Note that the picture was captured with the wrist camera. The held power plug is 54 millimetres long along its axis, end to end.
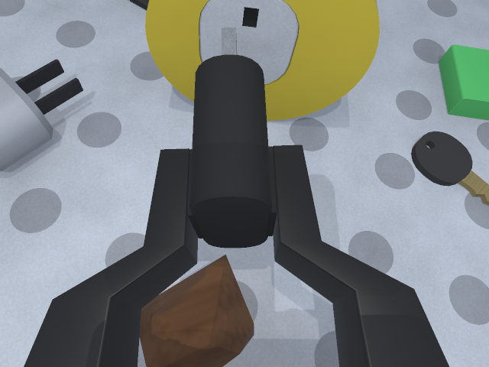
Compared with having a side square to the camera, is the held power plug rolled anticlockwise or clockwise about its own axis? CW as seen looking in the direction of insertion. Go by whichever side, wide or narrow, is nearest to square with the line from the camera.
Anticlockwise
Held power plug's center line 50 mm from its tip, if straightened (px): [214, 210]
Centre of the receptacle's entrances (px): [246, 45]
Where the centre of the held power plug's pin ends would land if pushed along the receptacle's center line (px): [234, 40]
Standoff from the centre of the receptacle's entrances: 9.8 mm
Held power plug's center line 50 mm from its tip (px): [233, 211]
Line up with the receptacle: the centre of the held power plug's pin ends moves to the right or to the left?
Right
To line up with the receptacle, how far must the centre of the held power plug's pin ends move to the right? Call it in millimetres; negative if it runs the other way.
+4.3
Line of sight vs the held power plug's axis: 46 deg
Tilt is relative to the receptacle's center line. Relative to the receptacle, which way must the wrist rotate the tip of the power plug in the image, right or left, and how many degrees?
Right, 6 degrees
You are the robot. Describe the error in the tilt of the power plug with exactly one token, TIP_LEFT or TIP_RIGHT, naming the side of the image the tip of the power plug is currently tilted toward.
TIP_LEFT
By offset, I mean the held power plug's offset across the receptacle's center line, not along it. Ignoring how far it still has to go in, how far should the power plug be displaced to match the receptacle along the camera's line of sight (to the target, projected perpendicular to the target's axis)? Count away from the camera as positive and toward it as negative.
+1.4 mm
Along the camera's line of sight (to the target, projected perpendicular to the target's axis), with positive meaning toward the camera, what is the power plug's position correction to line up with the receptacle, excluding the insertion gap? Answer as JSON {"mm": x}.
{"mm": -1.4}
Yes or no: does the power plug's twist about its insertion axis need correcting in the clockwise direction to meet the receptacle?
Yes
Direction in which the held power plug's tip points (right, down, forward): [-0.03, -0.90, 0.43]
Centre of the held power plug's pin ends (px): [231, 63]
